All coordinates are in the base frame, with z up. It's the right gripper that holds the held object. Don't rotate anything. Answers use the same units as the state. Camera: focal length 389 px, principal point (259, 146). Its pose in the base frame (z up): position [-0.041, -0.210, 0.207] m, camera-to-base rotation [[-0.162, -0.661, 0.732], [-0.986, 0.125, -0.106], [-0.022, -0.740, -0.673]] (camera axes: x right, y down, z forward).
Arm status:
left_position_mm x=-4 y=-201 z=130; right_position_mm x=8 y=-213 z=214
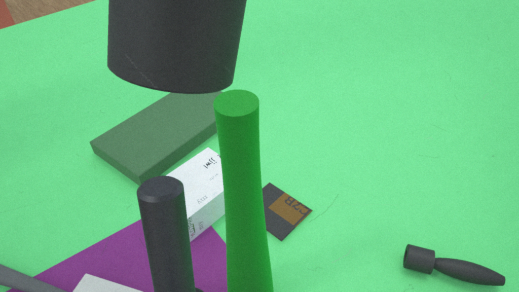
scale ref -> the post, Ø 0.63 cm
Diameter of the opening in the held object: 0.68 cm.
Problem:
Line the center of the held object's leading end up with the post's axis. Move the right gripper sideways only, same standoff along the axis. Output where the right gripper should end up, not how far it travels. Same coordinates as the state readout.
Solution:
x=10 y=-209 z=214
